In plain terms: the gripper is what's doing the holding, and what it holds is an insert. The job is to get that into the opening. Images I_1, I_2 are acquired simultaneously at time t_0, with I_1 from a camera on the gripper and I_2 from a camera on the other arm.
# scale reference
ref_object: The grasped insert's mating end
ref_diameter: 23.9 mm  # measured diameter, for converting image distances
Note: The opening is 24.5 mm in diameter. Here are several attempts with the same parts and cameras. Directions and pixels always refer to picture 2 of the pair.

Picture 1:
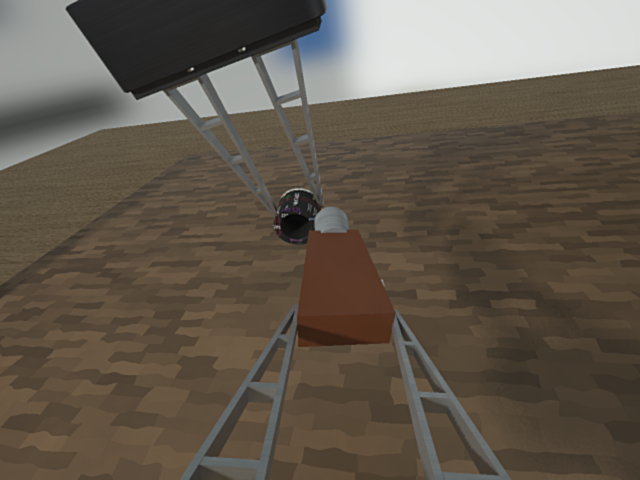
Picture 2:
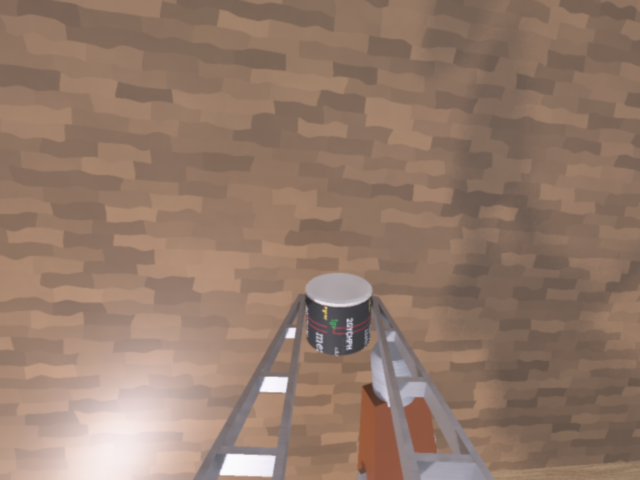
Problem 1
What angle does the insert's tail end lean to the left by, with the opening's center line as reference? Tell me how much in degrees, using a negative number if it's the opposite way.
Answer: -6
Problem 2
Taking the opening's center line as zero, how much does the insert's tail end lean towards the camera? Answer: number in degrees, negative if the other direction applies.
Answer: -3
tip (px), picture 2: [391, 348]

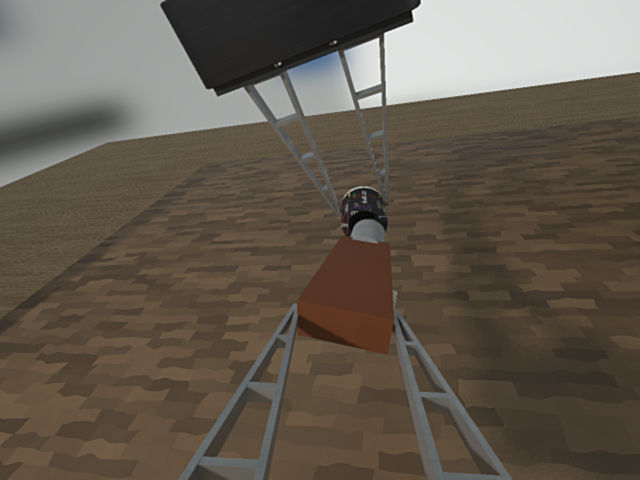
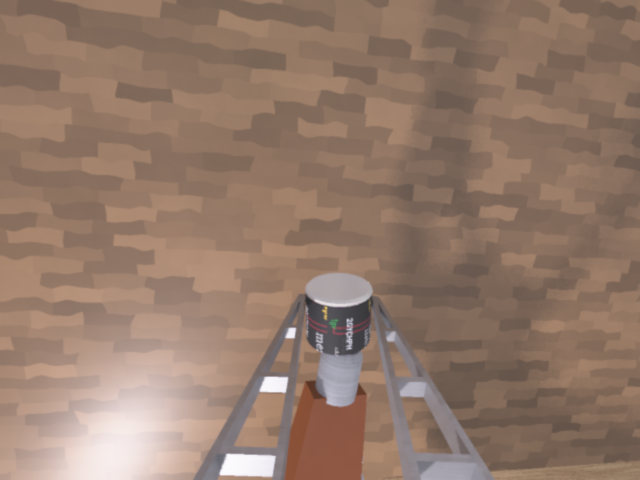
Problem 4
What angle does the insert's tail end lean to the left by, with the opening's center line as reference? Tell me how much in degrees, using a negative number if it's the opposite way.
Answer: 9
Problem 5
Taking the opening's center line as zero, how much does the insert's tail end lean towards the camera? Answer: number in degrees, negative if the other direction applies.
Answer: 9
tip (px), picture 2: [343, 345]

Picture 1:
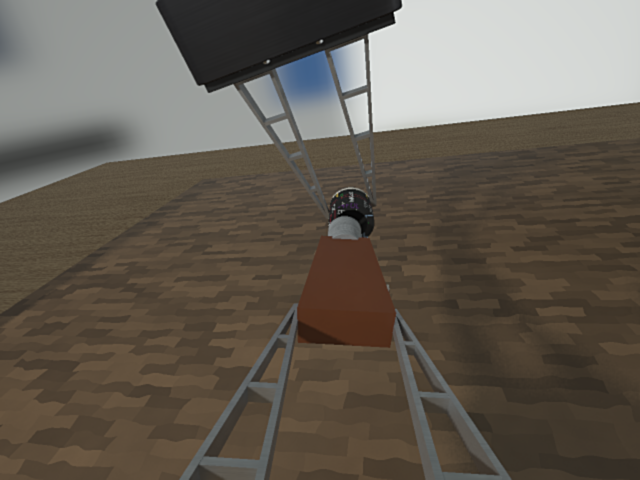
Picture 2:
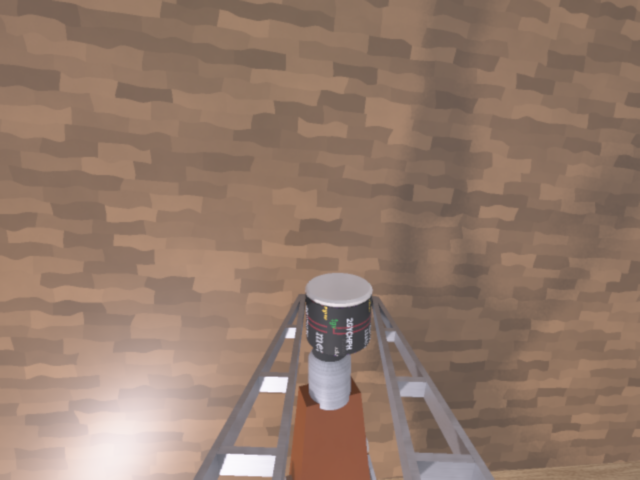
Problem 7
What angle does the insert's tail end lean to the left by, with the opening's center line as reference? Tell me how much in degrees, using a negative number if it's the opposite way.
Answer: 0
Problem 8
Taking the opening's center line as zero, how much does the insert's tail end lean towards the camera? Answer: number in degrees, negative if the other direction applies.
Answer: 0
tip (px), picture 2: [329, 350]

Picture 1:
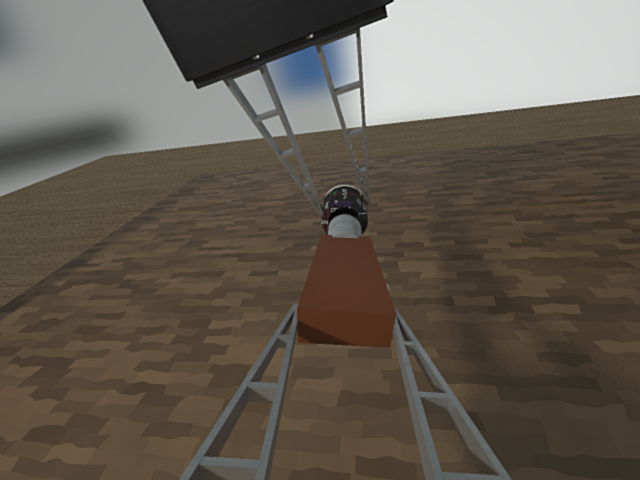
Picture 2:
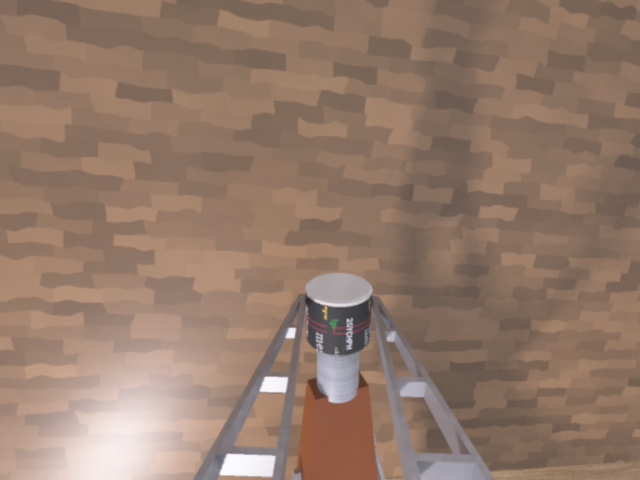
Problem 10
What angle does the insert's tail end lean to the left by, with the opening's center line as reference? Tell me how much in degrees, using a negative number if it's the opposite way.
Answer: 0
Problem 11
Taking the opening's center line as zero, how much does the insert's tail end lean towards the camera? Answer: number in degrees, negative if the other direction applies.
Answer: 0
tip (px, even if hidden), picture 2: [338, 344]

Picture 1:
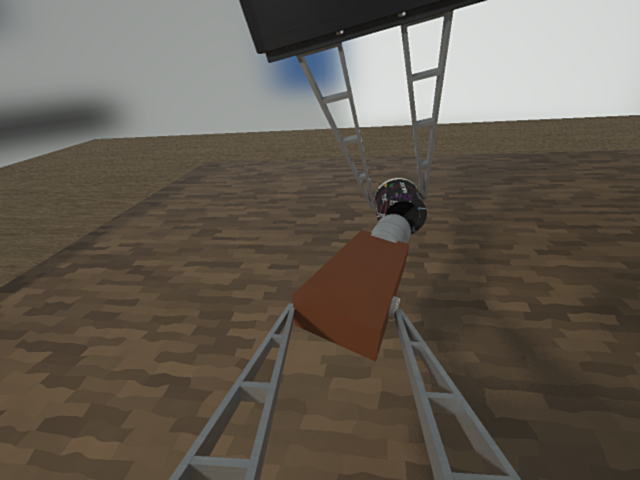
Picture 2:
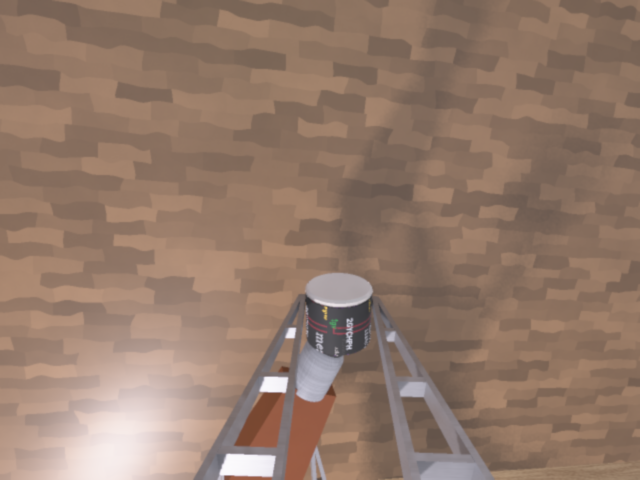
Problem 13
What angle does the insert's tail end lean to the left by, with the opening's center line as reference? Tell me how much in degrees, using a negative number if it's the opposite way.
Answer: 25
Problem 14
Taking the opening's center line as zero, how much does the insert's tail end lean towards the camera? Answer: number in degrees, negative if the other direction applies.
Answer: 3
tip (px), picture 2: [327, 345]
